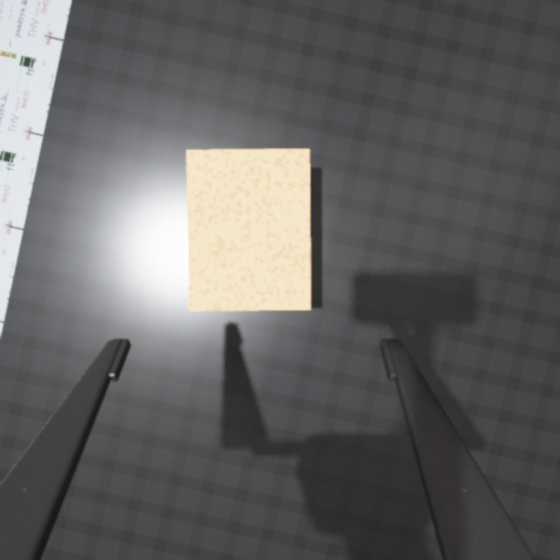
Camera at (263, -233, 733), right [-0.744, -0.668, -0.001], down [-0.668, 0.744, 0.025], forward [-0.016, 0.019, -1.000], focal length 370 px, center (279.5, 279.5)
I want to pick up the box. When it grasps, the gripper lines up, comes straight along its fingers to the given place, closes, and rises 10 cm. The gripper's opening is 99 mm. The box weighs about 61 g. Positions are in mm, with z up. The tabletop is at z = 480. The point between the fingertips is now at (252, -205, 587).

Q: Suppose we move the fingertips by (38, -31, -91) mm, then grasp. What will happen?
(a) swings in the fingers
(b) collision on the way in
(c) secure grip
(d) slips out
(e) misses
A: c

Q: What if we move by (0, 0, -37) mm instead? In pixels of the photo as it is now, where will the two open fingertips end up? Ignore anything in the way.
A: (160, 327) and (359, 327)

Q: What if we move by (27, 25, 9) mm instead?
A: (22, 348) and (288, 348)

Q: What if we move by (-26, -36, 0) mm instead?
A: (239, 317) and (489, 317)

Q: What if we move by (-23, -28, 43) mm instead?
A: (196, 351) and (550, 351)
